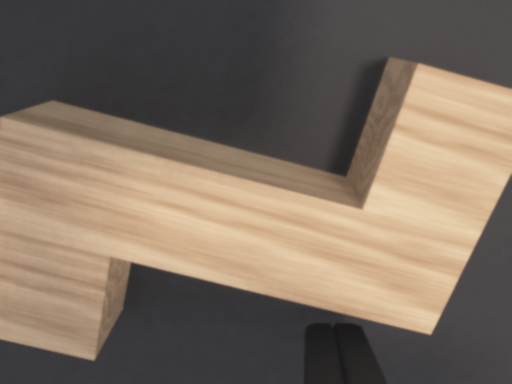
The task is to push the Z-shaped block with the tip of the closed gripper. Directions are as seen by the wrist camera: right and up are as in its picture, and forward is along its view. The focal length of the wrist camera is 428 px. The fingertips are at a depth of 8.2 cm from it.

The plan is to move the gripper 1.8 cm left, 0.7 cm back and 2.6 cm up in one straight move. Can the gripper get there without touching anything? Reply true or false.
false
